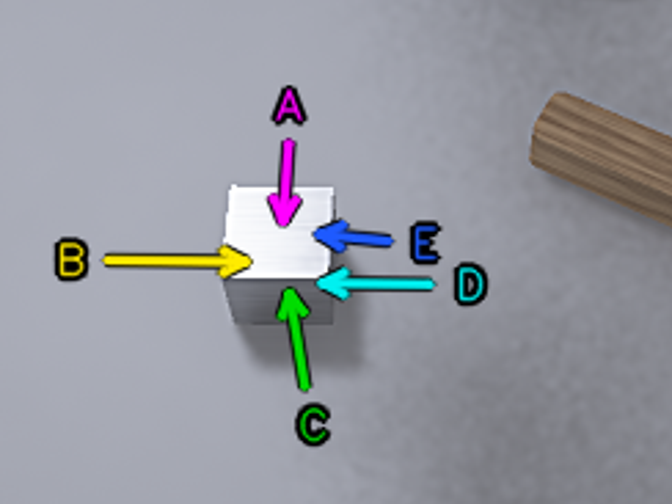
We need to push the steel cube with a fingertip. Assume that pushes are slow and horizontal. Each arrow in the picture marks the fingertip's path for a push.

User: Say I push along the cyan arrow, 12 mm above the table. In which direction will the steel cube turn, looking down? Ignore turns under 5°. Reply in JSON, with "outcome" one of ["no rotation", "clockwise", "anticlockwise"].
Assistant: {"outcome": "clockwise"}

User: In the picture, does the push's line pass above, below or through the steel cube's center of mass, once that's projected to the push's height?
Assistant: Below it

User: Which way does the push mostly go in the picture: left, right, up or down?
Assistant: left

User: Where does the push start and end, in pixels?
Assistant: From (429, 284) to (322, 283)
